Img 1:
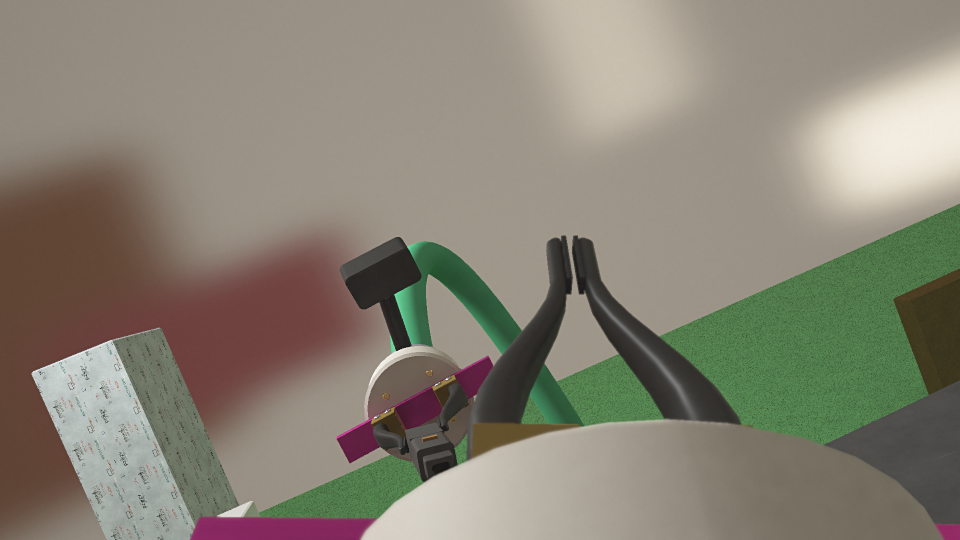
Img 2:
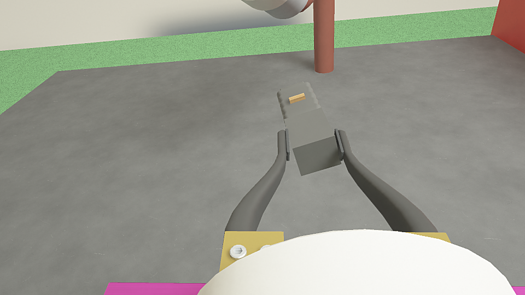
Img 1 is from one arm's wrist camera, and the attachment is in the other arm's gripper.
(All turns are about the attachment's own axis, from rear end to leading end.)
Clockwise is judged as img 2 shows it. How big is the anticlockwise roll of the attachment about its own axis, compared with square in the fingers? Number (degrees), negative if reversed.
17
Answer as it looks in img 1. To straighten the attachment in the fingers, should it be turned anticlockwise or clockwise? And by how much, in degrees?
Anticlockwise, 17°
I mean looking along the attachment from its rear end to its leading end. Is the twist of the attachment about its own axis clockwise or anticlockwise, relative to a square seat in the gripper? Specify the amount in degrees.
Anticlockwise, 17°
